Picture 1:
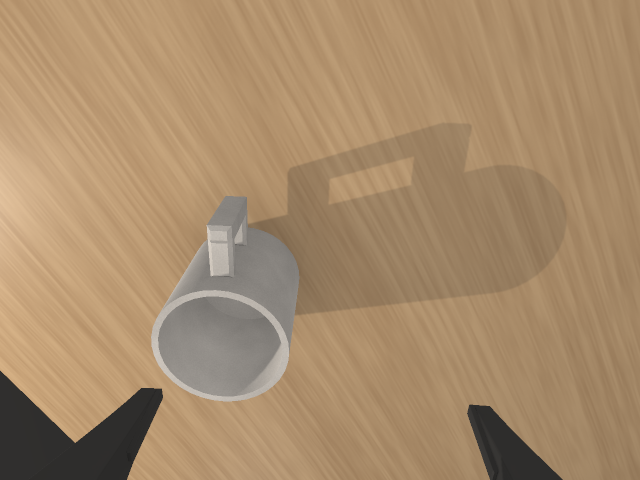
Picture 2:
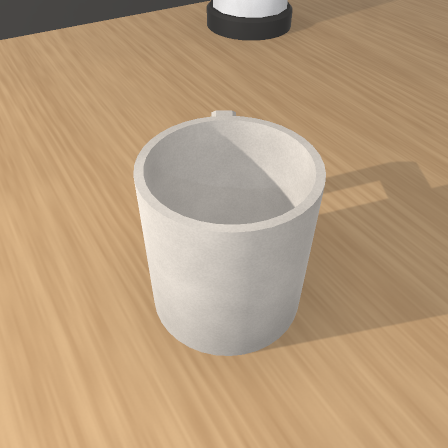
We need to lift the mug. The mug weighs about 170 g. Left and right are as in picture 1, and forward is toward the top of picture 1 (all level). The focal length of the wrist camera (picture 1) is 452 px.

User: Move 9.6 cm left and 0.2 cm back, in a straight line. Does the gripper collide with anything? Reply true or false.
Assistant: false

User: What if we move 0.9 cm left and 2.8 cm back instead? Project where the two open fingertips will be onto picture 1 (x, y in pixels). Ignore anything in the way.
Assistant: [148, 451] and [430, 466]

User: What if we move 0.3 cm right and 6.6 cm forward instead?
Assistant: [138, 202] and [515, 220]

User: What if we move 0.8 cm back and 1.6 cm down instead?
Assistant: [181, 377] and [452, 391]

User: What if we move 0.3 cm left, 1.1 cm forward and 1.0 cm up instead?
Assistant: [135, 387] and [472, 405]
